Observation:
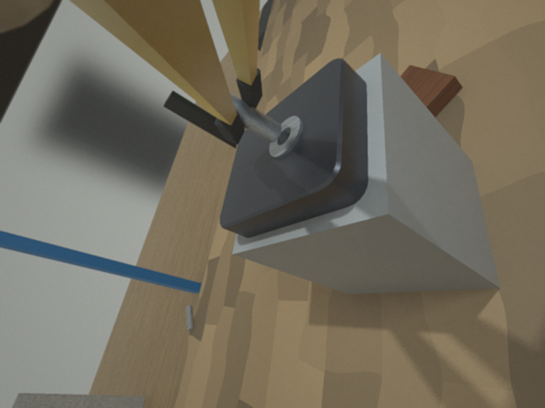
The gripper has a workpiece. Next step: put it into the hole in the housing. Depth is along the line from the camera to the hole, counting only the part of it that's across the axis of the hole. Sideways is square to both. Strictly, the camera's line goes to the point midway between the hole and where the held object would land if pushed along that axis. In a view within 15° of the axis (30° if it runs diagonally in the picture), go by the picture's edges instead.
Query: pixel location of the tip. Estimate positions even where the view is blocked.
(277, 135)
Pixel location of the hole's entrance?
(283, 136)
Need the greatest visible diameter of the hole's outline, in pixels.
21
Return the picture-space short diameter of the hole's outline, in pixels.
9
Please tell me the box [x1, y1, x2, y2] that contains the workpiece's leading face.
[273, 128, 282, 141]
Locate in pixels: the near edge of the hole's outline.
(287, 138)
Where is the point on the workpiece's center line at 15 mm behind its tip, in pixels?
(251, 119)
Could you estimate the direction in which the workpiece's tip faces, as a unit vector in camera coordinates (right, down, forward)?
[0.84, 0.44, 0.30]
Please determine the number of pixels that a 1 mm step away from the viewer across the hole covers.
0.9
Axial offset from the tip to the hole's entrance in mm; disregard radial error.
4.7 mm
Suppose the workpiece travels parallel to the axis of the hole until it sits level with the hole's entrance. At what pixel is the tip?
(285, 140)
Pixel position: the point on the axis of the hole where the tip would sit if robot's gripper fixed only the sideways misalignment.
(276, 131)
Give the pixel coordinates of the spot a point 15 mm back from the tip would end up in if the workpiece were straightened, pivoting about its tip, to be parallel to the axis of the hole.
(253, 118)
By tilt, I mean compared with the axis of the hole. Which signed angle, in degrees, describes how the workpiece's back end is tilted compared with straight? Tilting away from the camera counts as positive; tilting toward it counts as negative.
+13°
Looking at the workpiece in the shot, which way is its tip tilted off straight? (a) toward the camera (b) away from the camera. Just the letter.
a
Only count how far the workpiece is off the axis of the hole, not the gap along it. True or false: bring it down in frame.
False
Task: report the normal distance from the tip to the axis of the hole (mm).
3.6
